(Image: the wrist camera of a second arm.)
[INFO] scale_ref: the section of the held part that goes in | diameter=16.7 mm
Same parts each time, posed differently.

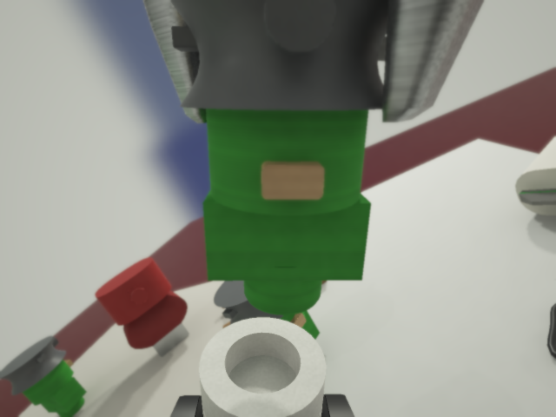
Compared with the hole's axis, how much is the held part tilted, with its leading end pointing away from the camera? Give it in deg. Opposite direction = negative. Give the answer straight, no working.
-3

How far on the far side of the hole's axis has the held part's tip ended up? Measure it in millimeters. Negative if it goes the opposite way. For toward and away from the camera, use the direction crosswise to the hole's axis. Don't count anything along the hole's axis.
3.0

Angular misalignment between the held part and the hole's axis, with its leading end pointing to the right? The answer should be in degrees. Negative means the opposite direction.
0

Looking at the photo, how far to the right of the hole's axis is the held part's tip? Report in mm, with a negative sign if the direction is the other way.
4.0

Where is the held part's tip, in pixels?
(282, 292)

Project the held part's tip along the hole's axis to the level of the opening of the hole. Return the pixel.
(280, 350)

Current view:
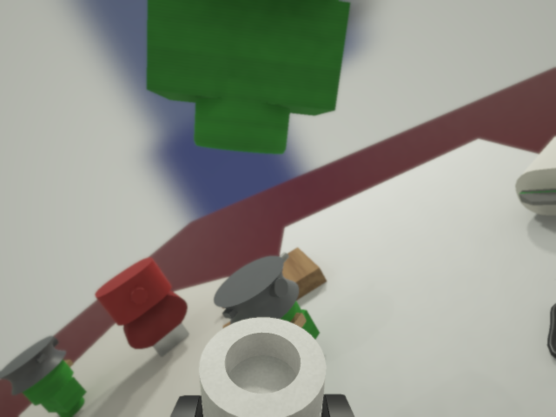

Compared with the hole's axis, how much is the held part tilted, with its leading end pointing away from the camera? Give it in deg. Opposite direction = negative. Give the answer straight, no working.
-9

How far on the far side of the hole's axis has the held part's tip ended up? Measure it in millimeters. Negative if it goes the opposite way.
3.5

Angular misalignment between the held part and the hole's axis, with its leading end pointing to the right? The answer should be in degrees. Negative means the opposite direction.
-5

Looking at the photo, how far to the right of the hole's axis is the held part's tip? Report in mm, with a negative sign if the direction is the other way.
-4.2

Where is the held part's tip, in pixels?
(240, 149)

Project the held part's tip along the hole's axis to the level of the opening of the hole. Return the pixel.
(244, 348)

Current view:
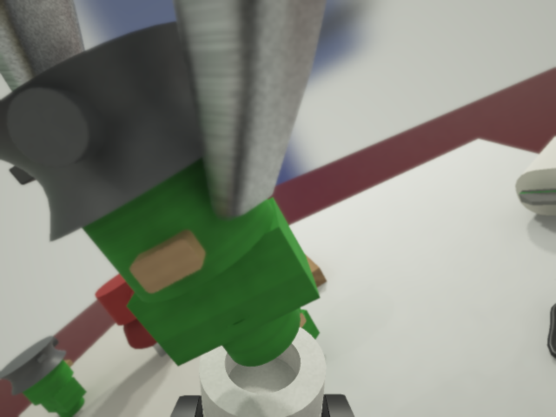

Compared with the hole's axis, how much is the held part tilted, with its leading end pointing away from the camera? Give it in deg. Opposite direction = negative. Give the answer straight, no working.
-1

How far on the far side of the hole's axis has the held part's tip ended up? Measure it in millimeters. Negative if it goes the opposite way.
-3.3

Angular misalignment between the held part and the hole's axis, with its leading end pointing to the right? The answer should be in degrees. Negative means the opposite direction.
29

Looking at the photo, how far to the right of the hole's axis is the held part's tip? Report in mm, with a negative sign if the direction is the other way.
0.7

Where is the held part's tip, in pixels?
(266, 333)

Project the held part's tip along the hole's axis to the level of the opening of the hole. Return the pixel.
(265, 371)
